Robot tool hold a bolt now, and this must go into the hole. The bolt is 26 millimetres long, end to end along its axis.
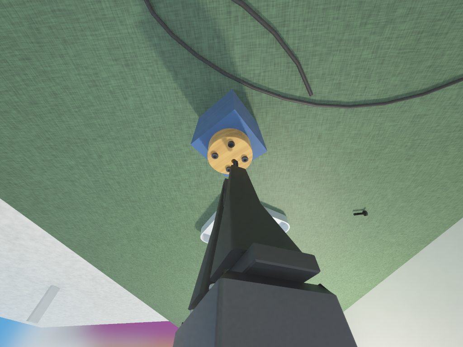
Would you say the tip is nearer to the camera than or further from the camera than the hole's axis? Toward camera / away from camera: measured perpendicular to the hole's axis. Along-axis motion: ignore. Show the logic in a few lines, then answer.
Tip at [235, 162], hole at [233, 161]
Gap along the axis ≈ 7.4 mm
Pushed straight in, it lands at [235, 158]
Its miss has a component of 2.9 px nearer to the camera
Scale that way ≈ 0.8 px/mm
Offset = 2.9 / 0.8 = 3.6 mm
Final answer: nearer
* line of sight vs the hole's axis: 36°
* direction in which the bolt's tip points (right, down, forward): [0.00, -0.61, 0.79]
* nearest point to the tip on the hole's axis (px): [234, 165]
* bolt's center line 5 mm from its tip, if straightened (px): [235, 165]
